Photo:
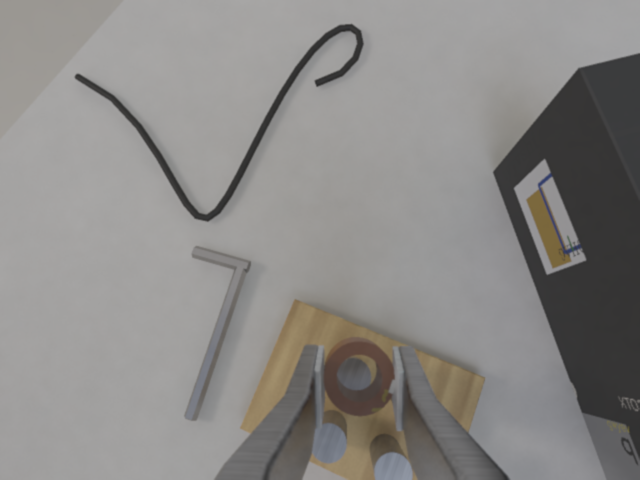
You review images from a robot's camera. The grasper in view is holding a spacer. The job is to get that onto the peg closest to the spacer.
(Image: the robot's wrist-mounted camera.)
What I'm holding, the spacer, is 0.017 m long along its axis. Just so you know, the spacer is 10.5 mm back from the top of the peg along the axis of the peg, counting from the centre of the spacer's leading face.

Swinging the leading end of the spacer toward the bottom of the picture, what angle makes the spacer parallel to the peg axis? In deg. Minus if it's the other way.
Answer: 6
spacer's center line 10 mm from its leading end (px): [358, 374]
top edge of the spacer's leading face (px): [355, 336]
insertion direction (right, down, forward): [0.06, 0.25, 0.97]
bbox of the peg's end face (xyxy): [335, 358, 371, 395]
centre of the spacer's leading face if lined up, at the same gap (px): [353, 378]
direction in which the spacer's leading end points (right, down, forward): [0.03, 0.15, 0.99]

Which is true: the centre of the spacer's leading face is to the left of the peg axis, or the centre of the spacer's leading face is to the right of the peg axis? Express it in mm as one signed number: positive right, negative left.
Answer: 0.9

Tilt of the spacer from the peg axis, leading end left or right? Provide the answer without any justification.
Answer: left

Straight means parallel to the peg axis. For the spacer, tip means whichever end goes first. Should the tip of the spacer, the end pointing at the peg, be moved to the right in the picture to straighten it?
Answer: Yes
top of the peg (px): [353, 376]
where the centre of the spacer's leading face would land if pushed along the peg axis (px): [355, 367]
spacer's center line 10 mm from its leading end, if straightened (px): [356, 370]
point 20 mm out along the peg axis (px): [354, 380]
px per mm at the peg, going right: 2.9

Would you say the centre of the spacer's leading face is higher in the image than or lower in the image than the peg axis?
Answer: higher

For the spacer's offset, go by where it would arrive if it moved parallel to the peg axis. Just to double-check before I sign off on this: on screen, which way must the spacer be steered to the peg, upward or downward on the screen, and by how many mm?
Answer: Downward, 2.9 mm
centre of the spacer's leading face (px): [356, 369]
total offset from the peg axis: 3.1 mm
